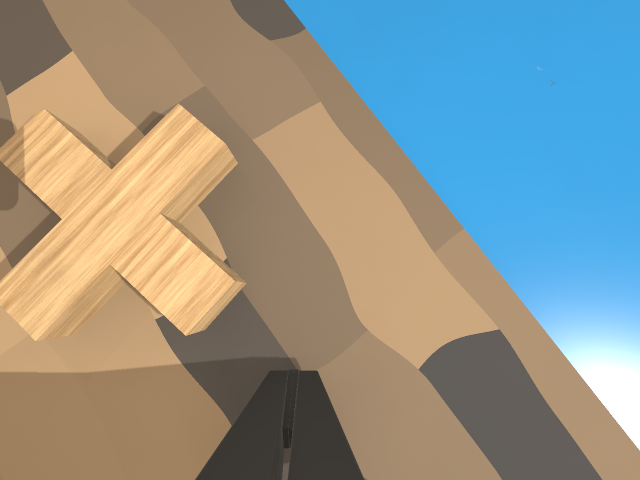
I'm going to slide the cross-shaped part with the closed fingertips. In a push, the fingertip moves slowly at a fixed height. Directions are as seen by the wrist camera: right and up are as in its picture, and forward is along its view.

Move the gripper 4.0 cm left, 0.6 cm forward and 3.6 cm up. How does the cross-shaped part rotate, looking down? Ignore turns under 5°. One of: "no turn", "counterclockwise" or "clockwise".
no turn
